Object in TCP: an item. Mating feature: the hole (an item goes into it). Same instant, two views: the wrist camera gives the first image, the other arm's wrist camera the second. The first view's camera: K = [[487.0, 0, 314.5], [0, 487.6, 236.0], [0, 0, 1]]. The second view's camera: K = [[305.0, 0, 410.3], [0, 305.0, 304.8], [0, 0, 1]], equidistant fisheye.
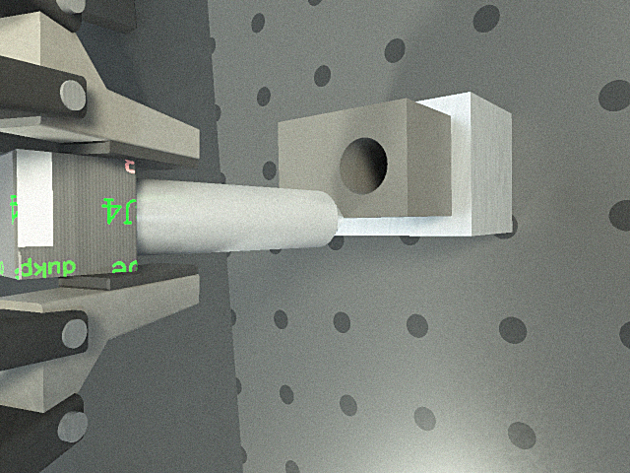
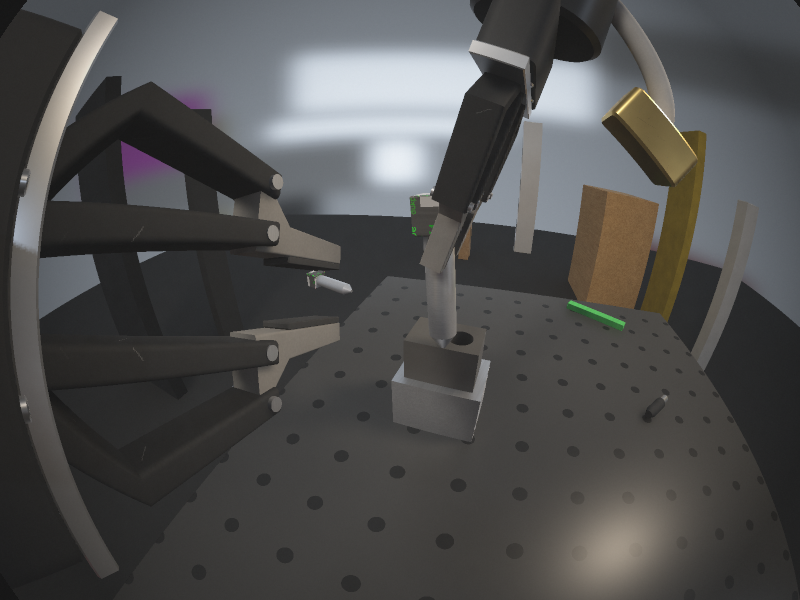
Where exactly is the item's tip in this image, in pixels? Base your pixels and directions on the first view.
[339, 219]

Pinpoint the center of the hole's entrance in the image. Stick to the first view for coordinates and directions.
[362, 166]

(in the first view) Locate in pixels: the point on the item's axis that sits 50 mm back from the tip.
[211, 217]

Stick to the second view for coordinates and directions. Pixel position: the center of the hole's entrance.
[460, 338]

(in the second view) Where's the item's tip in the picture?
[443, 346]

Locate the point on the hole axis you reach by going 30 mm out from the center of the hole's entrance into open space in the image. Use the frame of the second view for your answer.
[464, 299]

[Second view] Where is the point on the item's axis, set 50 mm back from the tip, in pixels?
[440, 274]

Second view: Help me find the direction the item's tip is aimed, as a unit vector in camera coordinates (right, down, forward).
[0.08, 0.91, 0.41]

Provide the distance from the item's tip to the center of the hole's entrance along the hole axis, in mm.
2 mm

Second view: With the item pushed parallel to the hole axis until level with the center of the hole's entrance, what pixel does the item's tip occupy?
[443, 348]

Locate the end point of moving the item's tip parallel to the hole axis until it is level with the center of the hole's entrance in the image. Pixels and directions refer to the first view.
[342, 219]

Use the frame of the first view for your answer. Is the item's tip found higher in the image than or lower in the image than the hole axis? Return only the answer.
lower

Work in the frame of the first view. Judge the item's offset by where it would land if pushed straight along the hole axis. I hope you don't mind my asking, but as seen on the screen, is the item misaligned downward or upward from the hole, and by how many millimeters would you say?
Downward, 18 mm

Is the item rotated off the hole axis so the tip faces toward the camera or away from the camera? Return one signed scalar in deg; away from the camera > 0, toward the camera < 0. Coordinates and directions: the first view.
-6

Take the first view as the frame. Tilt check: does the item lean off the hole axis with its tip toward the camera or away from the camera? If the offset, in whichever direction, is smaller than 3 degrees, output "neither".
toward

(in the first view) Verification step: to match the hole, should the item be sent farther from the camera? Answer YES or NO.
NO

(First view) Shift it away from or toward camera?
Toward
